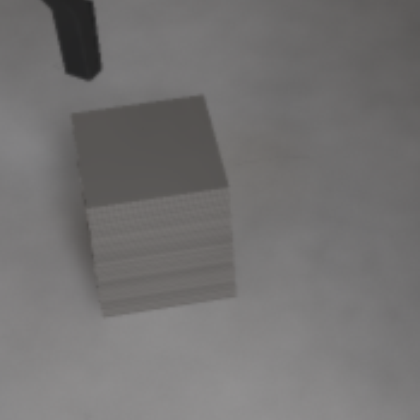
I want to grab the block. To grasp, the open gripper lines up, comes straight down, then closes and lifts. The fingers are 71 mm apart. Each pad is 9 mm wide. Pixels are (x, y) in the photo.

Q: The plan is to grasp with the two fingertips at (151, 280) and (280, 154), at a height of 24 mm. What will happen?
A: It slips out as the fingers close.
